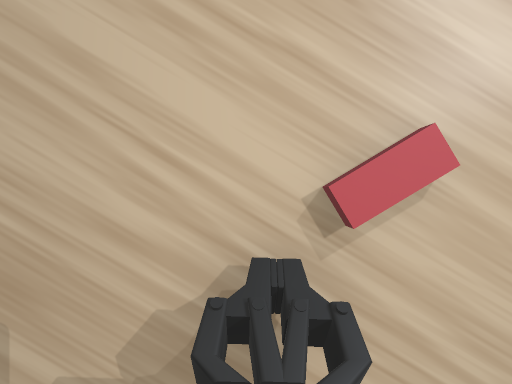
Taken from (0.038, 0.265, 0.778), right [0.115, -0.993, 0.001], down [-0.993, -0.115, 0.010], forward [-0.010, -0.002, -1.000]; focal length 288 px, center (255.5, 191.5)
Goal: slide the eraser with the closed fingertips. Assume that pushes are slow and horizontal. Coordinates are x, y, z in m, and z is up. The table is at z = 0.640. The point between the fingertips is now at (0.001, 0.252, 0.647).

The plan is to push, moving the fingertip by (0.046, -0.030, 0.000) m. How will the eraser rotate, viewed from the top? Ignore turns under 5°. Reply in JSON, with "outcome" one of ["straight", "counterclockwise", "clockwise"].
{"outcome": "clockwise"}
